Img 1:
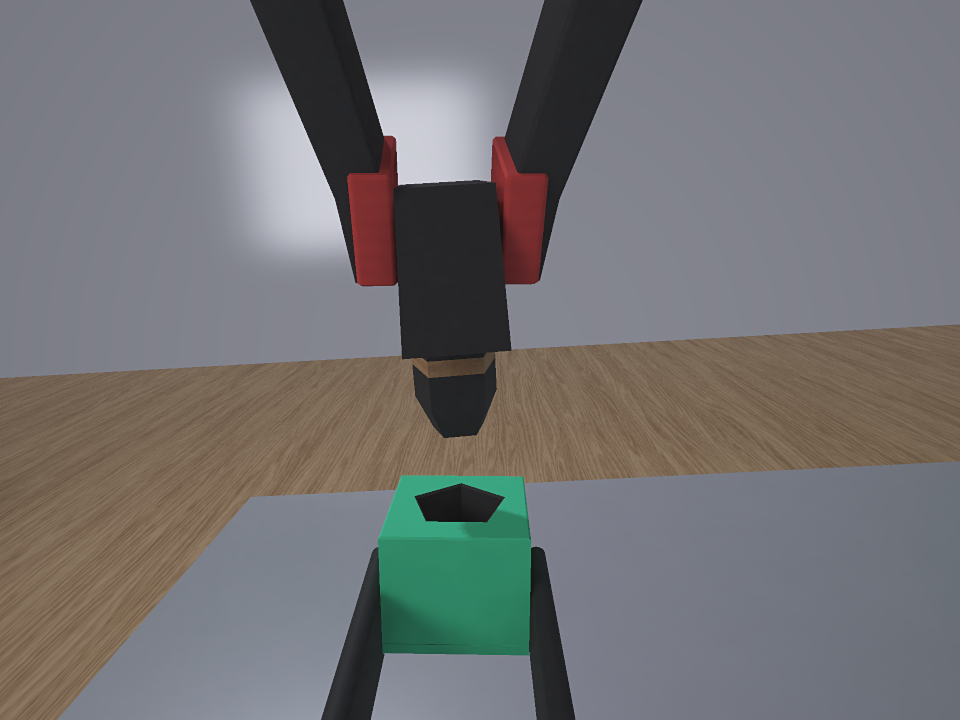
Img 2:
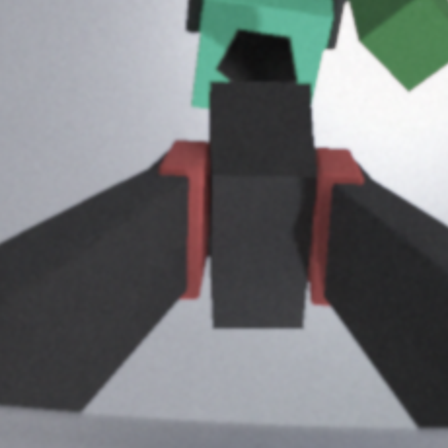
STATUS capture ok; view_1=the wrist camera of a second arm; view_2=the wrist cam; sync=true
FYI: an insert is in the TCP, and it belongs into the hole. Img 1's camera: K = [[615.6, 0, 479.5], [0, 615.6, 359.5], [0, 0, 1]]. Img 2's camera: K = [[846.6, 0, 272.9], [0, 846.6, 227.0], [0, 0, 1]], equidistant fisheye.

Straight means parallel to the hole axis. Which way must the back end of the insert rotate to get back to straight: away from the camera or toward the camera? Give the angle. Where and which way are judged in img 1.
Away from the camera, 5°
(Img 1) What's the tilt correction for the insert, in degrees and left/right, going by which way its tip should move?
3° left
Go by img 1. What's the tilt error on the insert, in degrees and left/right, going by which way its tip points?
3° right
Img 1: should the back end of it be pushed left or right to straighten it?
right
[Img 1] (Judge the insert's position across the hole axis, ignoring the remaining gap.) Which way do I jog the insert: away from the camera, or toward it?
toward
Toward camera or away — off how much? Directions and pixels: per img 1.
3.6 mm away from the camera.
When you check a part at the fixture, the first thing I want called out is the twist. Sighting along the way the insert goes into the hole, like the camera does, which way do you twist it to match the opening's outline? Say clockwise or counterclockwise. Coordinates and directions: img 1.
clockwise
